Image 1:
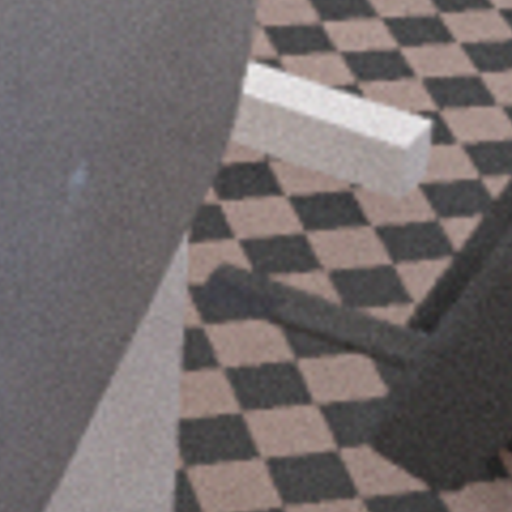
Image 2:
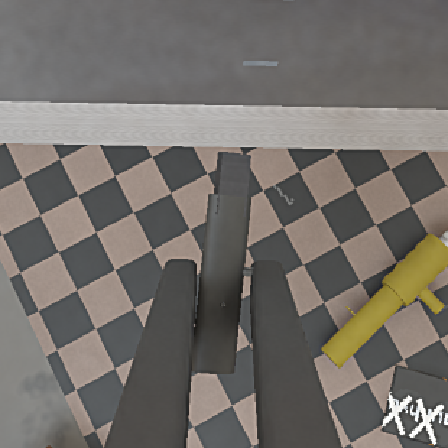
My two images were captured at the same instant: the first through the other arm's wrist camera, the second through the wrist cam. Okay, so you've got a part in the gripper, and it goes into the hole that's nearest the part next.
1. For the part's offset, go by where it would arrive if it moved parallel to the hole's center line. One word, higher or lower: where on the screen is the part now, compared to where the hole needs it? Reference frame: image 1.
lower

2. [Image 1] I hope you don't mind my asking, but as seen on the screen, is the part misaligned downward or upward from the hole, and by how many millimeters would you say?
Downward, 5.9 mm

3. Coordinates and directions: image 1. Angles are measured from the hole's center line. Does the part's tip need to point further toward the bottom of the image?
Yes

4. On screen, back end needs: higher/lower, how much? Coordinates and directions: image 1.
Higher, 9°
